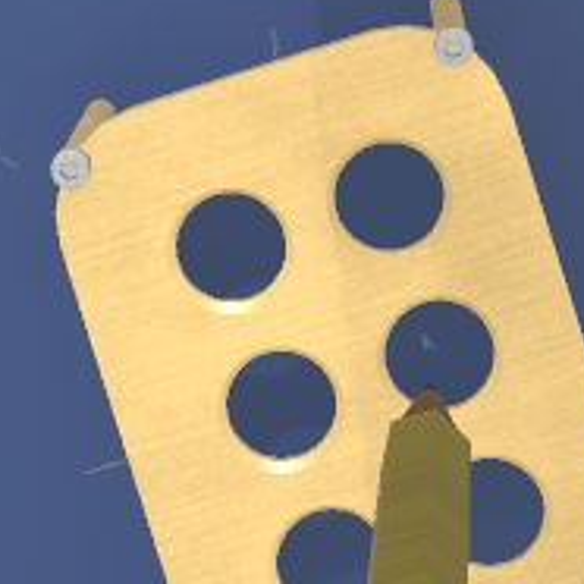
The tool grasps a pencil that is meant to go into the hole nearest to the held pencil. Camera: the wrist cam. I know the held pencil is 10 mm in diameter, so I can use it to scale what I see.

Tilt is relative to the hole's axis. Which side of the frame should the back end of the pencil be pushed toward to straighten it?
Right
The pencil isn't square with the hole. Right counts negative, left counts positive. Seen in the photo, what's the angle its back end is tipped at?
4°
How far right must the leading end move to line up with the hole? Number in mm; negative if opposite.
-3.9
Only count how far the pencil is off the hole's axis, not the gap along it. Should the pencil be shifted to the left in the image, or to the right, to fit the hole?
It should be shifted to the left.
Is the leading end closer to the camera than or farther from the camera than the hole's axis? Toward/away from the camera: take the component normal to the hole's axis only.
Closer
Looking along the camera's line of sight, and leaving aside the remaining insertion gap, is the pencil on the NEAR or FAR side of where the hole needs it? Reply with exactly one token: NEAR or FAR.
NEAR
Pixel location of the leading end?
(430, 387)
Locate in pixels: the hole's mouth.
(389, 200)
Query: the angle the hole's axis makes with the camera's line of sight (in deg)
21°
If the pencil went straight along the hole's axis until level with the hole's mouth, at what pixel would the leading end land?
(414, 192)
